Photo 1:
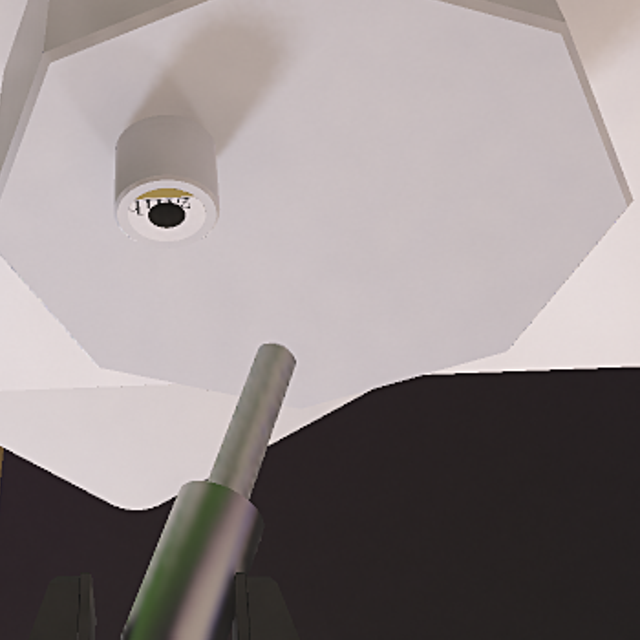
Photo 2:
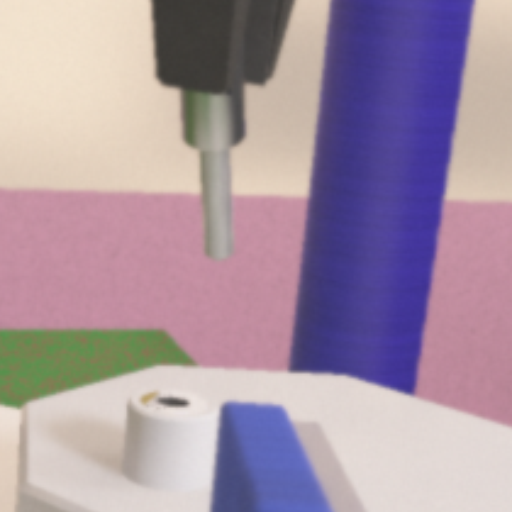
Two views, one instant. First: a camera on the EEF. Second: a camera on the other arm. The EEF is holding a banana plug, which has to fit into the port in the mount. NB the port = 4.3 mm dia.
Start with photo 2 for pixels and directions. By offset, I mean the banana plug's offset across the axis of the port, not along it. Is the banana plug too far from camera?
Yes
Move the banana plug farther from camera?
No
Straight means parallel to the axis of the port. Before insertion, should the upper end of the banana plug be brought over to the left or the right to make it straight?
right
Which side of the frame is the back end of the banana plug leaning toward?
Left
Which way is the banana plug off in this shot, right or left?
It's off to the right.
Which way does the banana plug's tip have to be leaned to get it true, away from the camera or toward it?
Toward
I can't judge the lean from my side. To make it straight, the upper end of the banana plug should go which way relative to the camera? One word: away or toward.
away
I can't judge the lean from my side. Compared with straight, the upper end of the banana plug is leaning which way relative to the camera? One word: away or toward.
toward
